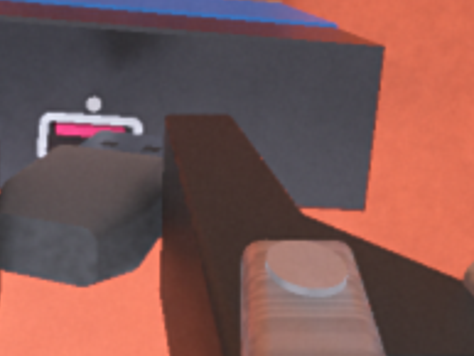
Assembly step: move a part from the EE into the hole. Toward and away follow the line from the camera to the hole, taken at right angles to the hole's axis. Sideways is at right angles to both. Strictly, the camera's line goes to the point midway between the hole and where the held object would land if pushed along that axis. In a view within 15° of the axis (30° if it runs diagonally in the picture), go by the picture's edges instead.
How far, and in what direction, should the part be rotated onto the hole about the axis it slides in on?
6 degrees clockwise
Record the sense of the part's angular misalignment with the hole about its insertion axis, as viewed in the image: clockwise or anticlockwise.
anticlockwise
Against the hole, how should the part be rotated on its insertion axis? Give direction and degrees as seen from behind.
Clockwise 6°
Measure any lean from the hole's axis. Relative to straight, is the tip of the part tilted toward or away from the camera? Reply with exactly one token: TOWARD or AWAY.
AWAY
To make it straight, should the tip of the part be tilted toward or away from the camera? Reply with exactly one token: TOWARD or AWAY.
TOWARD
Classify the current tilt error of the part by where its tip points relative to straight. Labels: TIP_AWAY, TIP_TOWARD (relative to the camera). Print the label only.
TIP_AWAY
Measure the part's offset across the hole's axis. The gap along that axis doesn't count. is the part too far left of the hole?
no
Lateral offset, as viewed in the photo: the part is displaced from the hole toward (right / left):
Right
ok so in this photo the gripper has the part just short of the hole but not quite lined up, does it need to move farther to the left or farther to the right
farther to the left
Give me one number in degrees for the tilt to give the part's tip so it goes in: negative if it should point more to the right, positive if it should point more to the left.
+24°
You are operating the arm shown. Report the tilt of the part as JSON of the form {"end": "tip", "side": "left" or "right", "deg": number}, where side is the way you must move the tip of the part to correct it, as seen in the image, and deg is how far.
{"end": "tip", "side": "left", "deg": 24}
